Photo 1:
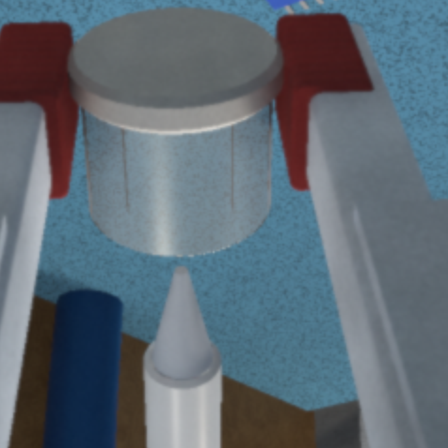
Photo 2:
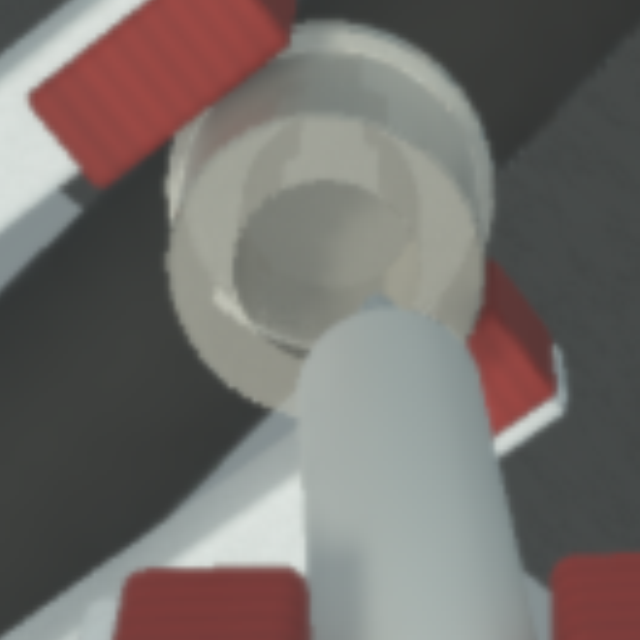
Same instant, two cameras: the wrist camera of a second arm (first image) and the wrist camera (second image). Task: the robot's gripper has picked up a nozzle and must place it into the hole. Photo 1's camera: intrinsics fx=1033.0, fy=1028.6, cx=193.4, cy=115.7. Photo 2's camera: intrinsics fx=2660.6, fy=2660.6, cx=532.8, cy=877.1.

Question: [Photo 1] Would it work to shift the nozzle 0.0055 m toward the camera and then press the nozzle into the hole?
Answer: Not yet. Tilt the nozzle's tail end 2.7° toward the camera, pivoting on its tip. Then make that move, and guide it straight in.
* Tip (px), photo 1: [181, 270]
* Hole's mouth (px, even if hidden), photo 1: [180, 202]
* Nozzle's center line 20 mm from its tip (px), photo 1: [182, 355]
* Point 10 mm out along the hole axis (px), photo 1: [181, 254]
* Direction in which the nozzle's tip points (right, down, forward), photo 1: [0.00, -0.84, -0.54]
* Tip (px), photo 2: [377, 306]
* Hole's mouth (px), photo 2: [327, 272]
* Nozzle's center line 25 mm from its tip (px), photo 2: [392, 416]
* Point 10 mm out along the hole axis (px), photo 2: [324, 311]
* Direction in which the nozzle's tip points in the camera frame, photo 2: [-0.09, -0.51, 0.86]
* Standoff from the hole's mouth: 0.0176 m
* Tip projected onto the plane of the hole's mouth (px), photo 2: [377, 237]
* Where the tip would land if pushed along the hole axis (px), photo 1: [178, 182]
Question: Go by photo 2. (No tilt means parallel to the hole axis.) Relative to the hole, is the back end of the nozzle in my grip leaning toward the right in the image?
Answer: Yes
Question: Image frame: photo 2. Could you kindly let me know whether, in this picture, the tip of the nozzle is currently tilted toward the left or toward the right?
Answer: The tip is tilted toward the left.
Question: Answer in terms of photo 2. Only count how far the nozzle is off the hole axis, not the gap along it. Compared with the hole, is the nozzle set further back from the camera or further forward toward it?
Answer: Further forward
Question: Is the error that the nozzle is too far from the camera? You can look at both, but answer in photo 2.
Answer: No
